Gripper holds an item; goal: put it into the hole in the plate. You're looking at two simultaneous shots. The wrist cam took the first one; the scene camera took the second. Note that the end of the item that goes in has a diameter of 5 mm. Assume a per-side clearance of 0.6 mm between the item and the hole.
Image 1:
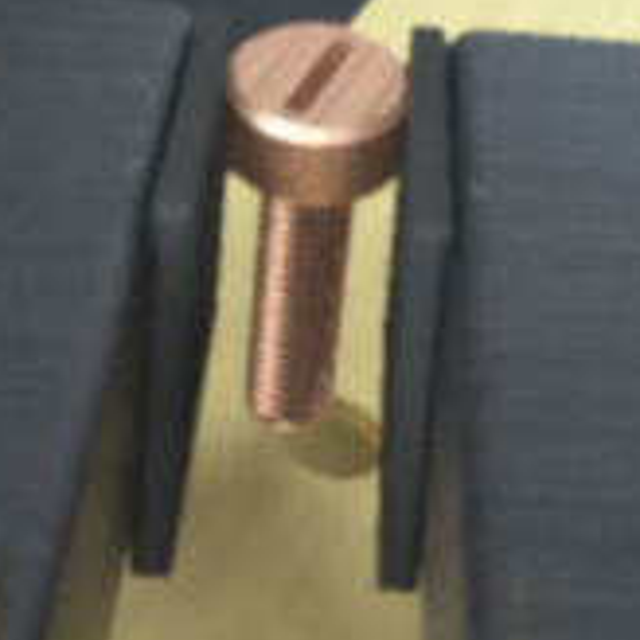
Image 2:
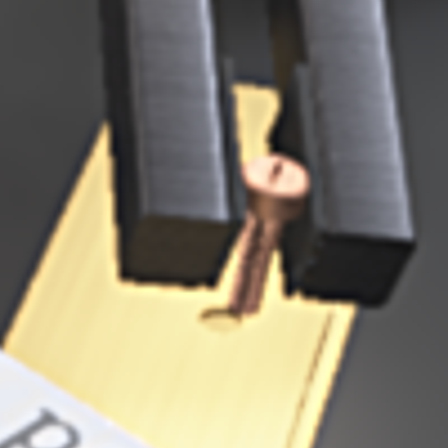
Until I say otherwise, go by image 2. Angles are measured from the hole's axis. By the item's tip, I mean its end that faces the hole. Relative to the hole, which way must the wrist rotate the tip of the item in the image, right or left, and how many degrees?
Right, 9 degrees

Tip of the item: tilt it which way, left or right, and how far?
9° to the right
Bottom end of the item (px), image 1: (288, 399)
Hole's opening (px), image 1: (333, 437)
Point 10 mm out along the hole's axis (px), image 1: (377, 313)
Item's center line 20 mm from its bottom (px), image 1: (315, 125)
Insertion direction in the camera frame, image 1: [-0.30, 0.76, 0.57]
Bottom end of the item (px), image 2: (243, 307)
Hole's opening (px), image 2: (221, 319)
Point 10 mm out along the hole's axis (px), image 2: (223, 263)
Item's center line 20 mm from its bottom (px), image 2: (270, 193)
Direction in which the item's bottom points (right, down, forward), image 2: [-0.10, 0.87, 0.49]
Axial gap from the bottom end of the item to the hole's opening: 2 mm
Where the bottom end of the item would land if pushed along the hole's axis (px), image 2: (243, 319)
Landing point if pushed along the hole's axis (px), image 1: (279, 425)
